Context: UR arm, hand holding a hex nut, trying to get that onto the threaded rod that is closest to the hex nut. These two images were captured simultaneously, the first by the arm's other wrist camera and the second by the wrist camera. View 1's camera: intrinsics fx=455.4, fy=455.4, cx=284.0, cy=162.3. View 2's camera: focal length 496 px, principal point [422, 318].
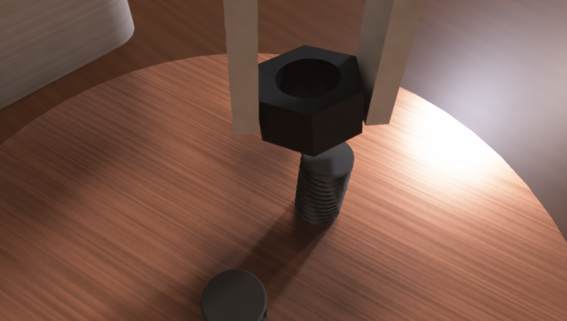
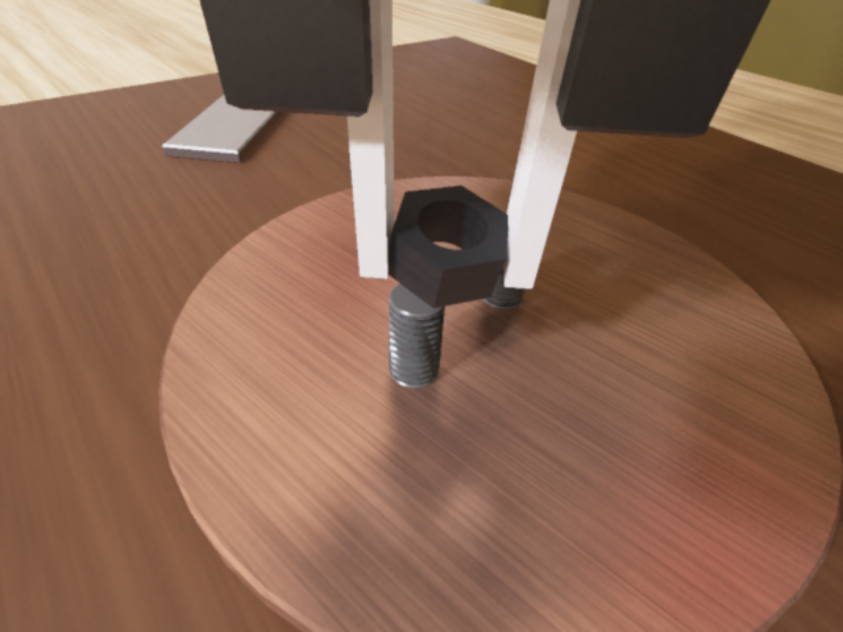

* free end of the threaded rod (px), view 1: [328, 154]
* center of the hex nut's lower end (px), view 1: [310, 119]
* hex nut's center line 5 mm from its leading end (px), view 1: [308, 95]
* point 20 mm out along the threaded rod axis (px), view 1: [345, 73]
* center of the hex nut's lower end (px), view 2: [442, 265]
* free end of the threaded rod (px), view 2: [417, 296]
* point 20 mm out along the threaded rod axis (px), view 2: [422, 188]
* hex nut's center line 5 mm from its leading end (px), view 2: [448, 241]
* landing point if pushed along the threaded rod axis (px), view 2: [439, 304]
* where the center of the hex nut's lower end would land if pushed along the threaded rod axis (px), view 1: [306, 148]
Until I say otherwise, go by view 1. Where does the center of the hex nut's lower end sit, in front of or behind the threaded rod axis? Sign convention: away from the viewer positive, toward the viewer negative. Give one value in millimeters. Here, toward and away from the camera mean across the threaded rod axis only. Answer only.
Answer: 0.5
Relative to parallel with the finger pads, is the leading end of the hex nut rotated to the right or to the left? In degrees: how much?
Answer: right, 6 deg
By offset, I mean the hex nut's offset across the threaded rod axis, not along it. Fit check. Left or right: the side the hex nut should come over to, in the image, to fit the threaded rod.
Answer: Right
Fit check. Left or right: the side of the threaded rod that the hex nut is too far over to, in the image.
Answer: Left
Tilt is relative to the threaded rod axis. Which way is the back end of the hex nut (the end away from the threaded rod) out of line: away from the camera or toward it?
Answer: Away from the camera
